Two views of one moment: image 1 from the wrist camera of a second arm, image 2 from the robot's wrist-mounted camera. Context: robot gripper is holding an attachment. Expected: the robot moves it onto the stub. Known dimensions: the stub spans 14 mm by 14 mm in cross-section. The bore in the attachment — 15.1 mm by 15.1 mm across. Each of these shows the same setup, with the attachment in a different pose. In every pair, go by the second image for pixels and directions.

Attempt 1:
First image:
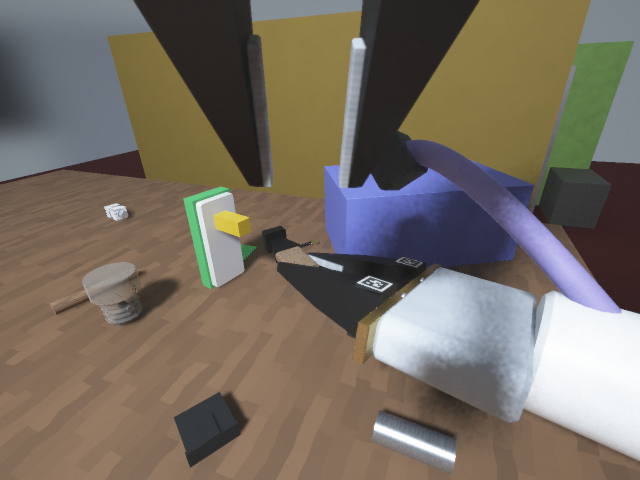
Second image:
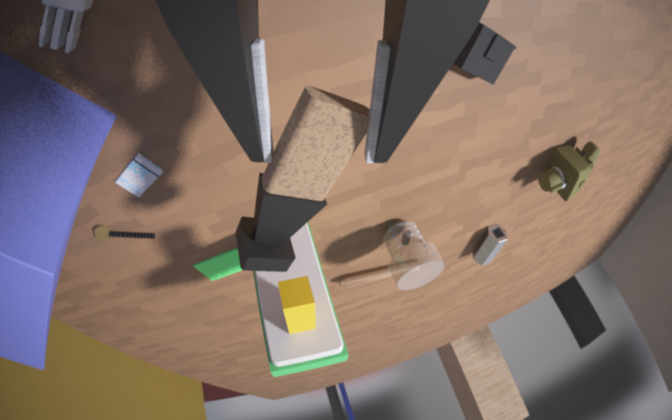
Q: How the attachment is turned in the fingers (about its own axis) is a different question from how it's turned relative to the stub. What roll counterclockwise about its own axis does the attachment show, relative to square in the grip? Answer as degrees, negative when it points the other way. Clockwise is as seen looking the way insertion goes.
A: 18

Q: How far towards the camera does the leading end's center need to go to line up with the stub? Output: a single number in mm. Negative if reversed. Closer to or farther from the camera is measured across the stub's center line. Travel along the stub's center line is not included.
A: 9

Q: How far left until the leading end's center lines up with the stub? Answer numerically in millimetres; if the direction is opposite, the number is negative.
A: -11

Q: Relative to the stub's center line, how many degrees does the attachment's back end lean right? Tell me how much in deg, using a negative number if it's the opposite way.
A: 26
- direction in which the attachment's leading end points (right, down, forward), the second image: [-0.46, 0.67, 0.58]

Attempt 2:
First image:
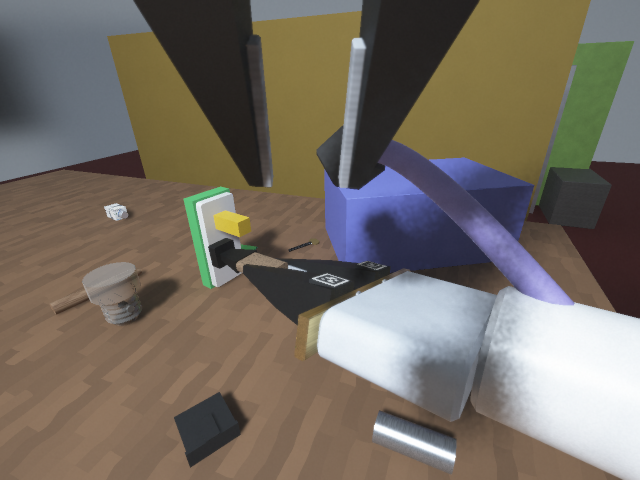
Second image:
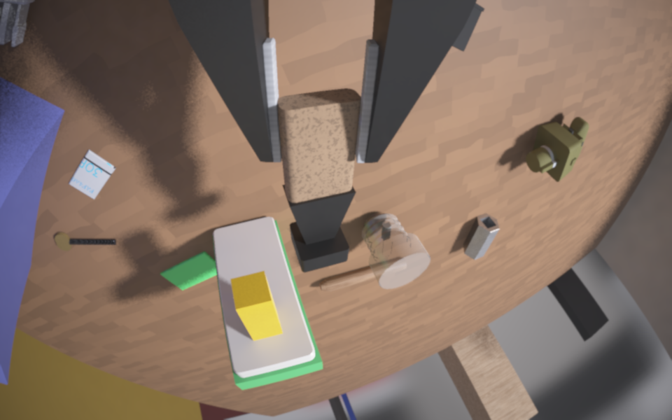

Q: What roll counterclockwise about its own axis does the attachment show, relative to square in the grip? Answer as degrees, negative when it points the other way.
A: 17

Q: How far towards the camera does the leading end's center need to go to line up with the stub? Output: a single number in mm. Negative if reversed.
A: 13

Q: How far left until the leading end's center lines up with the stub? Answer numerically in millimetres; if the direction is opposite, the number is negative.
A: 30

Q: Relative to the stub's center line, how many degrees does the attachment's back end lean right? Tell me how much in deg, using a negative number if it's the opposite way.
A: 1

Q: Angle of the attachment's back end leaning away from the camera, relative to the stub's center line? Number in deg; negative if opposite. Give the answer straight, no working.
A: -3
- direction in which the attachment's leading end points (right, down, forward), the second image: [-0.04, 0.67, 0.75]

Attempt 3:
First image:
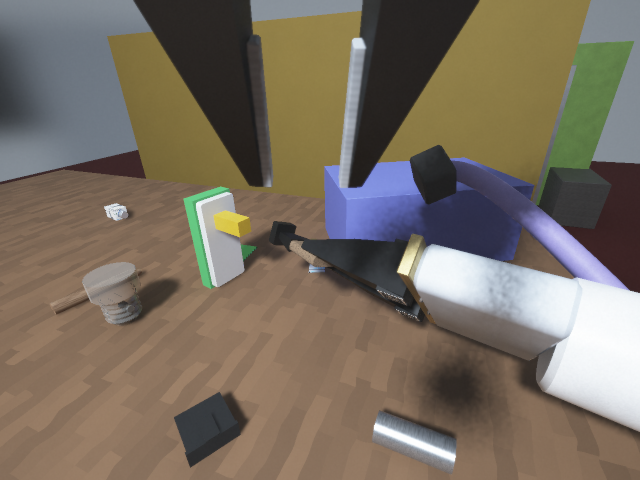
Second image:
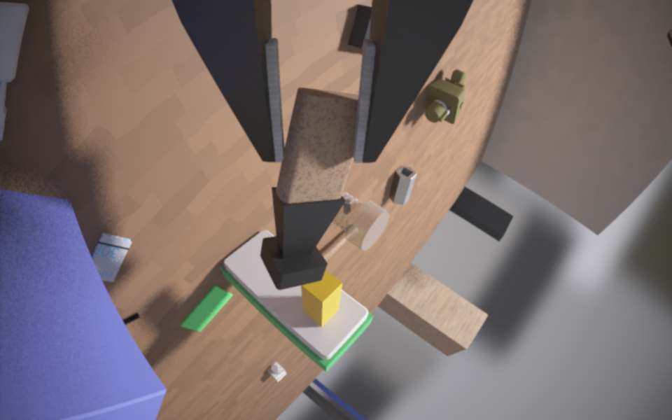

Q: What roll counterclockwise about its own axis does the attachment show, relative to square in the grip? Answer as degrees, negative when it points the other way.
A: 28

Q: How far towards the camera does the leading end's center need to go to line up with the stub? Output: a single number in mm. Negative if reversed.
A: -8

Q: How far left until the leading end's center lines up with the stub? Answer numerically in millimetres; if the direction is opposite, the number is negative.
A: -13

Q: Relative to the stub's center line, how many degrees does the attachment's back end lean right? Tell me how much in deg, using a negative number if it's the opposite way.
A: 14

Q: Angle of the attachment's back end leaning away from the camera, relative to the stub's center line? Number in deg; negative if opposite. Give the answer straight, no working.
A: 13
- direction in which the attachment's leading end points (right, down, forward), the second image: [-0.26, 0.80, 0.54]

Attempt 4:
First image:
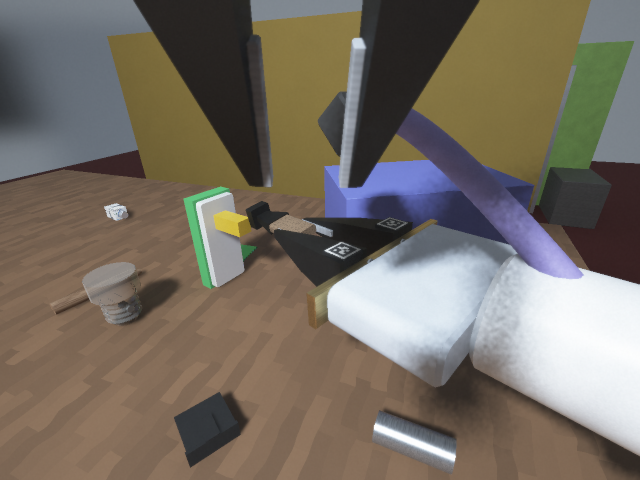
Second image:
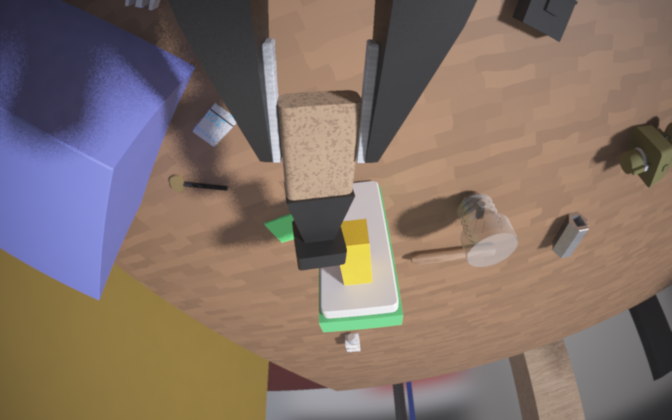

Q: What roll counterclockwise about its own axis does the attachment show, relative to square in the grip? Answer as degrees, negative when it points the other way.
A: 9

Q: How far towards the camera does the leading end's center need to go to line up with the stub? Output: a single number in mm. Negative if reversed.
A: -6

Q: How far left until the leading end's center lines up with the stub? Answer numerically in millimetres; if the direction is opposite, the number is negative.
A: -15

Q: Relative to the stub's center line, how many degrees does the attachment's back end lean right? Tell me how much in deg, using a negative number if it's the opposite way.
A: 10

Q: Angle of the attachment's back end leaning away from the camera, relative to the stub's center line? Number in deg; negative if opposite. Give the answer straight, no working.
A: -3
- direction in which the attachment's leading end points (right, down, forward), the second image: [-0.04, 0.67, 0.75]
